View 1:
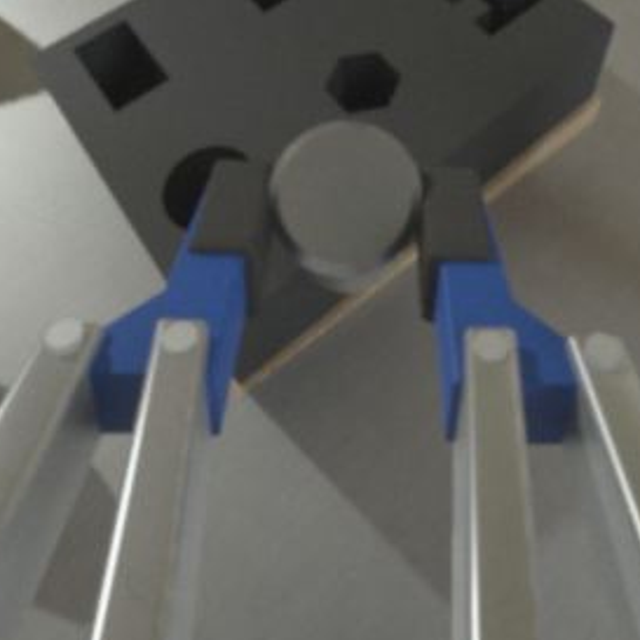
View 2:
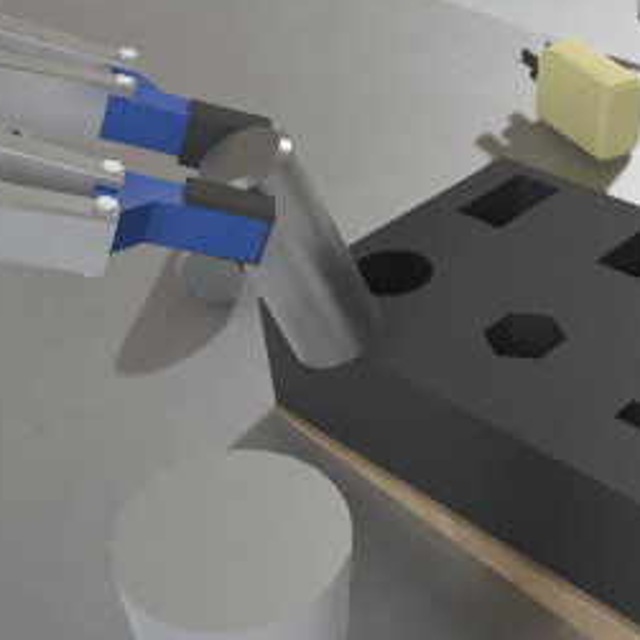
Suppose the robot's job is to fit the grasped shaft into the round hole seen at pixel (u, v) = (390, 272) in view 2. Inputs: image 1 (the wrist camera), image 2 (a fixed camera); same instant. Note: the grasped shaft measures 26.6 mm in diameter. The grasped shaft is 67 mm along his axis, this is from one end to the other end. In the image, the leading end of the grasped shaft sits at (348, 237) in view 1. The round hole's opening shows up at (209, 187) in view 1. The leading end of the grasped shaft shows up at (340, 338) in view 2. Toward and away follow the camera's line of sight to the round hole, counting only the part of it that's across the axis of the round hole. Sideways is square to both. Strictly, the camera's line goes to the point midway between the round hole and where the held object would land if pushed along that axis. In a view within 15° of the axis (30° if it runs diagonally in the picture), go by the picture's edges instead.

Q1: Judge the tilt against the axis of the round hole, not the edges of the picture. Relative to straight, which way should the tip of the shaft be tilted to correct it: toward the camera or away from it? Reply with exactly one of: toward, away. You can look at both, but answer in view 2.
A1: toward
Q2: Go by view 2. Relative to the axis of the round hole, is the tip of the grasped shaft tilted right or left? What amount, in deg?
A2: right, 16°
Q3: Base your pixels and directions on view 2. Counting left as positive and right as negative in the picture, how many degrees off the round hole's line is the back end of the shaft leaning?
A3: 16°
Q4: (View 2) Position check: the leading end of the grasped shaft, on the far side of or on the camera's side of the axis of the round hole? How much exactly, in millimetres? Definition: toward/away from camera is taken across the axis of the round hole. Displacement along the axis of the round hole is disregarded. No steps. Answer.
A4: camera's side, 40.2 mm
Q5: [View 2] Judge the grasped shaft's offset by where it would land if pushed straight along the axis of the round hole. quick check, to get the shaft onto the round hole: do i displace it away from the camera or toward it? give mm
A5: away from the camera, 40.2 mm
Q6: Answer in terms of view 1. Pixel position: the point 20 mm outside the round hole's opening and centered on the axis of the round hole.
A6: (191, 152)
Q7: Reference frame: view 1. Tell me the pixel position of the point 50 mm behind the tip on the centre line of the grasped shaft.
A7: (346, 208)
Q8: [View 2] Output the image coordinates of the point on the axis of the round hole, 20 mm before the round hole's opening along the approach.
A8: (384, 217)
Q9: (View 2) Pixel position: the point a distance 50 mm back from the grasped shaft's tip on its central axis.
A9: (267, 205)
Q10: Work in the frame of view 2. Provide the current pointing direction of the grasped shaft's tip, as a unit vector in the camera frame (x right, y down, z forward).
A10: [0.35, 0.72, 0.60]
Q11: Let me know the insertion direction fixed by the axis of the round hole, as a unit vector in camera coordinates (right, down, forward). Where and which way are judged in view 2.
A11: [0.08, 0.84, 0.54]
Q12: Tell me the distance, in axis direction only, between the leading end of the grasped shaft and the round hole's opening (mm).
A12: 5.7 mm
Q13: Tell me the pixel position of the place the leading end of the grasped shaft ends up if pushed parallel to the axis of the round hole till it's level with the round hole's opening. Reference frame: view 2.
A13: (343, 354)
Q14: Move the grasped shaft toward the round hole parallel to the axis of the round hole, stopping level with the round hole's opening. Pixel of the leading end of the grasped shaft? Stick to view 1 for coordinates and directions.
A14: (350, 246)
